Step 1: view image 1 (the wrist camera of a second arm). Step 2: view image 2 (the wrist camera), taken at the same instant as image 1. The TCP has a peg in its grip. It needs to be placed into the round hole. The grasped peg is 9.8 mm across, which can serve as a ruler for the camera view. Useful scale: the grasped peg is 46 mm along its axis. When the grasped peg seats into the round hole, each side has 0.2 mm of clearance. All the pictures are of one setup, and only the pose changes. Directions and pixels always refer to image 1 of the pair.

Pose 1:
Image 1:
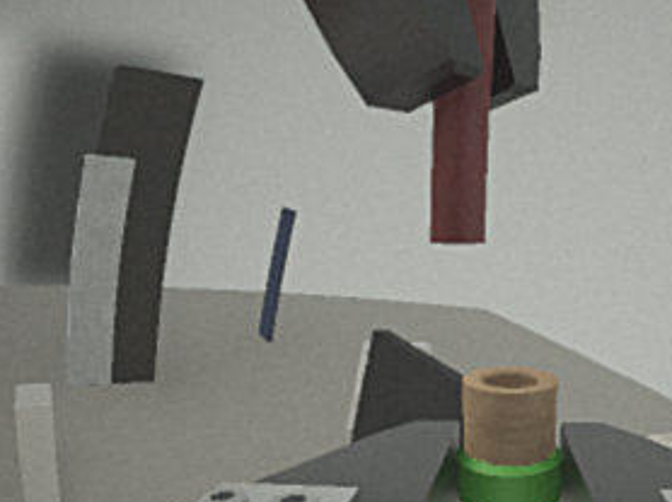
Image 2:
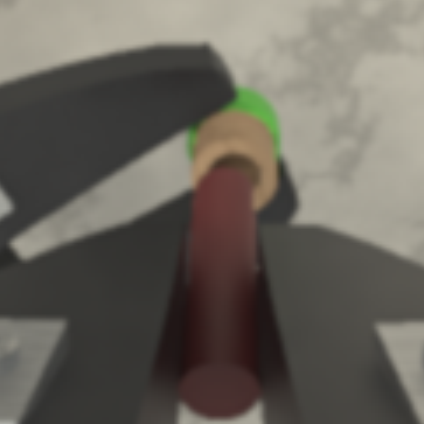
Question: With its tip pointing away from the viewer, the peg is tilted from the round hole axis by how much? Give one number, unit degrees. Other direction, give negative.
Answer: +1
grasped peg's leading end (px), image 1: (457, 242)

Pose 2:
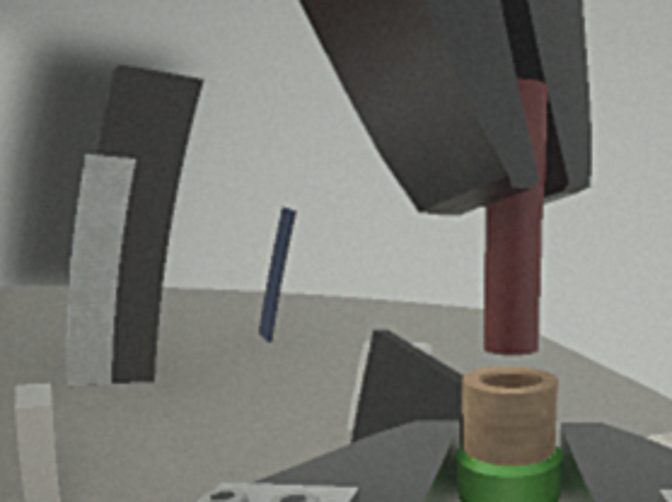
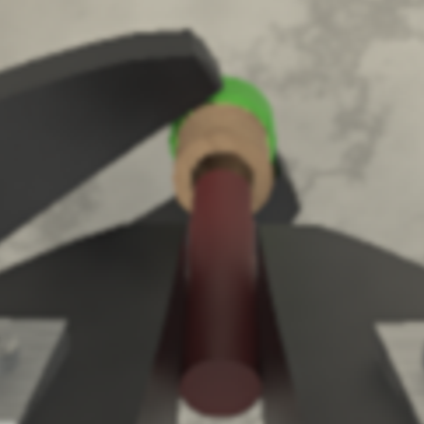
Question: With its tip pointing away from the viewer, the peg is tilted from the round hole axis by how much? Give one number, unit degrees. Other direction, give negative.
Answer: 0
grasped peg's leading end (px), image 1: (511, 349)

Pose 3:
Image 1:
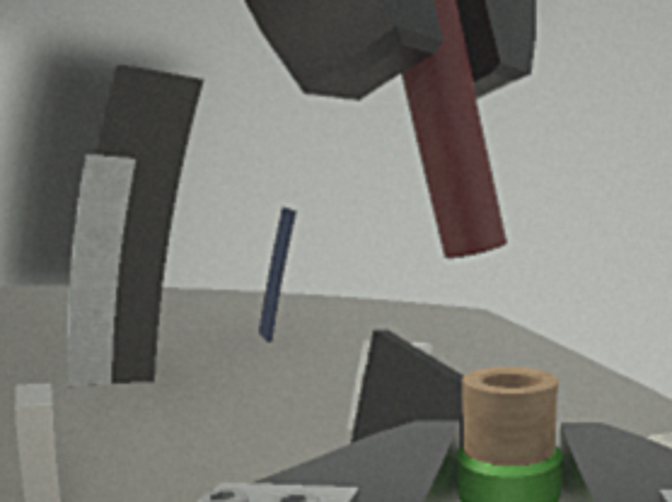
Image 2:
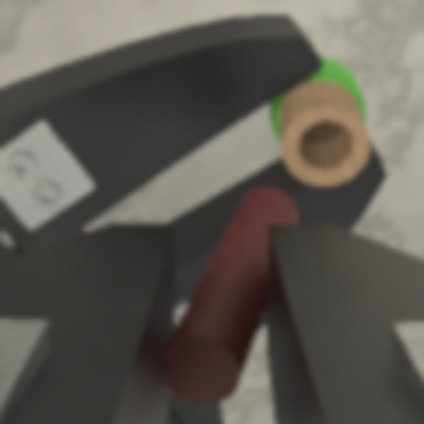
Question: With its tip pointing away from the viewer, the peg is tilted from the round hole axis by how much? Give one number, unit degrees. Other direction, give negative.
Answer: +7
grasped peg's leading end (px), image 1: (475, 249)

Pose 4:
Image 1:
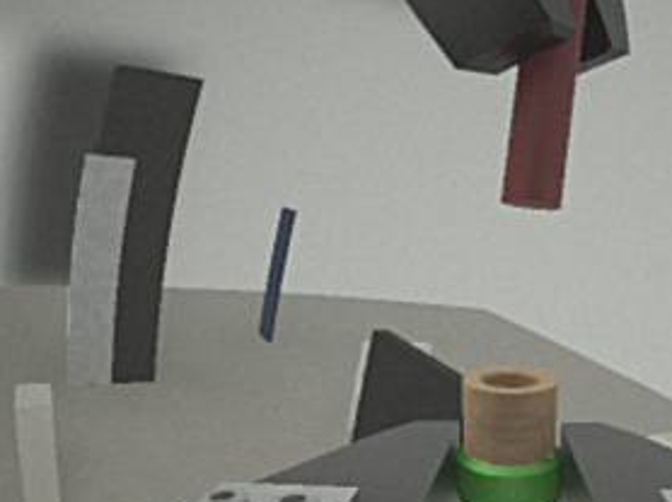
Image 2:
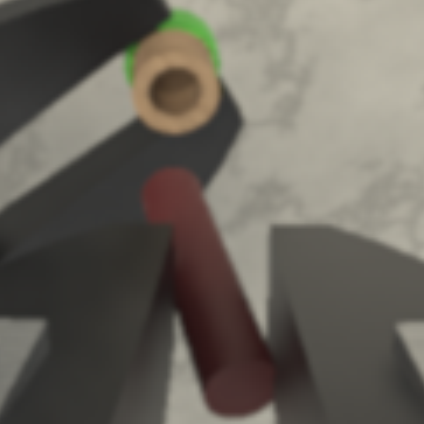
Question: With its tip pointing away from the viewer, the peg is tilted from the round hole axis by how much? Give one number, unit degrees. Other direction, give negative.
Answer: -6
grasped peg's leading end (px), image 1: (530, 205)

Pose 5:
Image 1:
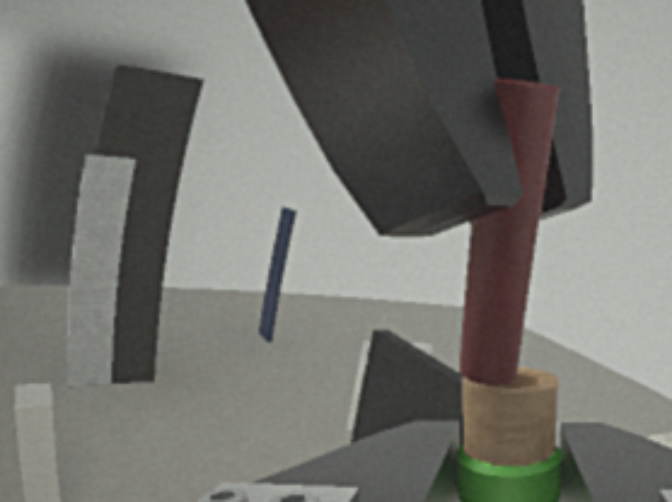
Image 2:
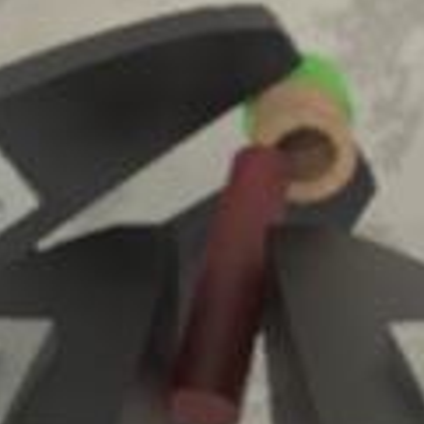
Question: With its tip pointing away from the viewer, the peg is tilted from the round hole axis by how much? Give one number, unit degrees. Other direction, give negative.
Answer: +17
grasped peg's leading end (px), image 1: (488, 369)
